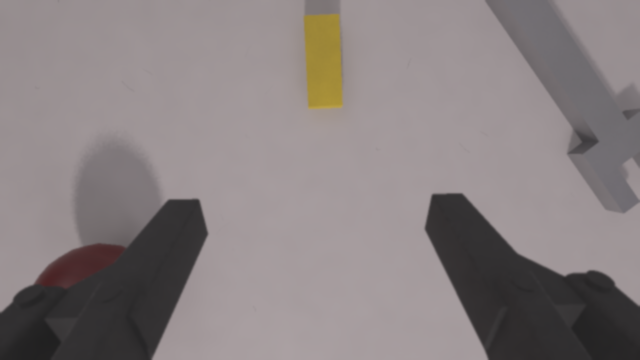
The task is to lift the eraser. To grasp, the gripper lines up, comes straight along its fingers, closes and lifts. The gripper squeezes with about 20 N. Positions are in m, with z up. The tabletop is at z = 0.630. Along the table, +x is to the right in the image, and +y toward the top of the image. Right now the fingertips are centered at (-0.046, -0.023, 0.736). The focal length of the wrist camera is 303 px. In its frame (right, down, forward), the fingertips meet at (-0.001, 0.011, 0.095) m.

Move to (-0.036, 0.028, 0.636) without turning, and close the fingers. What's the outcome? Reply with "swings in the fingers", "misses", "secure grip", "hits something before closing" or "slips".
secure grip
